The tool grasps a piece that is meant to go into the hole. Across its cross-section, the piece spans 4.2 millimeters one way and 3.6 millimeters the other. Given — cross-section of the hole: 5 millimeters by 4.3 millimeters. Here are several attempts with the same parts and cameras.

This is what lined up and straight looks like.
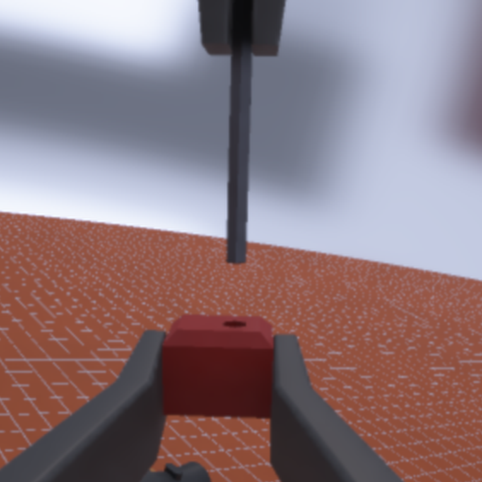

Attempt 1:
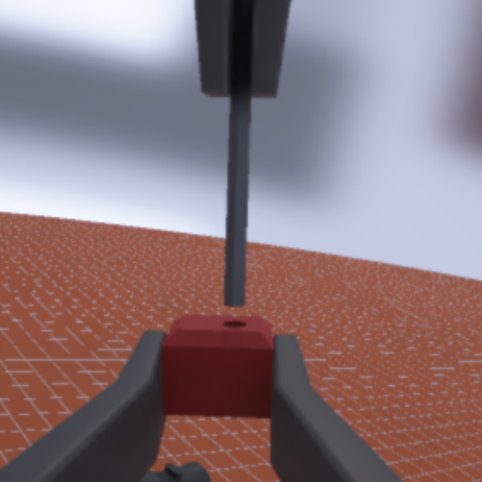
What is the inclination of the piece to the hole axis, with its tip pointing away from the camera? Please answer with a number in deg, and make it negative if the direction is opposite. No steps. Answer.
-8

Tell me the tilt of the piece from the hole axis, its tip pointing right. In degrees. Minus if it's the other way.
0

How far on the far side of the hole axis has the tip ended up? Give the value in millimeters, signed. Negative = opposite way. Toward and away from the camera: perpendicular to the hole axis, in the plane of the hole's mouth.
-2

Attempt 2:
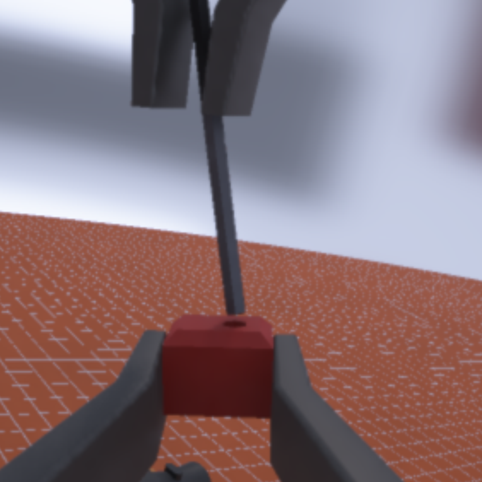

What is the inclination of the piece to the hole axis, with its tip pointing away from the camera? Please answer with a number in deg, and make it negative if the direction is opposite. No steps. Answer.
-6

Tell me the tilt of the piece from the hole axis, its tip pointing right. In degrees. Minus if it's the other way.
8

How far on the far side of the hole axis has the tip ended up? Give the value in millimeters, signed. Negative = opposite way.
3

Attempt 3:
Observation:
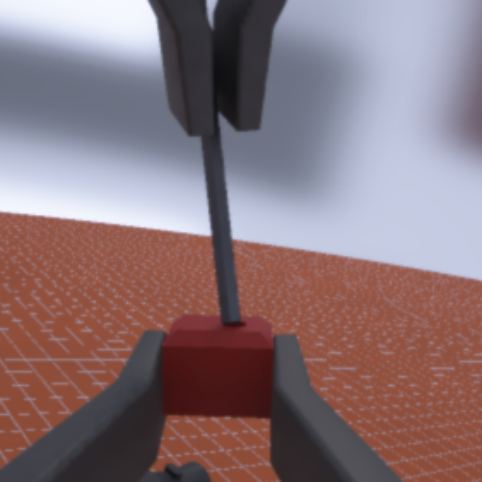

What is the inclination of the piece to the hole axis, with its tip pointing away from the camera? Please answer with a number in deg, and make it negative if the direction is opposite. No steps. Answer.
-13

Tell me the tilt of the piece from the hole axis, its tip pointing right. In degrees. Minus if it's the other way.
8

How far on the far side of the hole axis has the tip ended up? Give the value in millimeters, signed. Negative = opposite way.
-1
